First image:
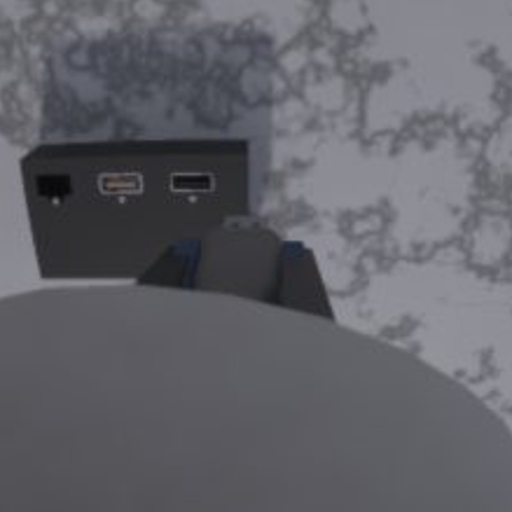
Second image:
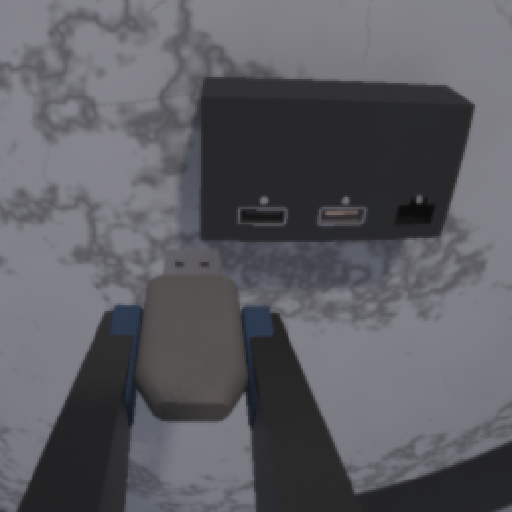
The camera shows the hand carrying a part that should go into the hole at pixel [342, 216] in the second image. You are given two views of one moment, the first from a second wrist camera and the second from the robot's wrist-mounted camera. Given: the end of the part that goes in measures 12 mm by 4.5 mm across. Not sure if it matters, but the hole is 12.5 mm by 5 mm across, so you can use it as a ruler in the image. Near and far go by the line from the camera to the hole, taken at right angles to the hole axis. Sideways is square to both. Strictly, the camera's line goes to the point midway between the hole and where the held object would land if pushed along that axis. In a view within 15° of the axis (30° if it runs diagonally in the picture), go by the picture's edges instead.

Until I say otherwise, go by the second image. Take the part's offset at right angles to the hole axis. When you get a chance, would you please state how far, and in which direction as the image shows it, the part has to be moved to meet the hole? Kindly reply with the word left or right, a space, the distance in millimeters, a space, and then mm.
right 39 mm
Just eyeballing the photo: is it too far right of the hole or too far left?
It's too far left.
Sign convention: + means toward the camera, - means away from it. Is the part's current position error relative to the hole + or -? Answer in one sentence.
The error is +.
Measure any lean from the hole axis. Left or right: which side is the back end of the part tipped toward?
Right
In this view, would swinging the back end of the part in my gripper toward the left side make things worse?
No
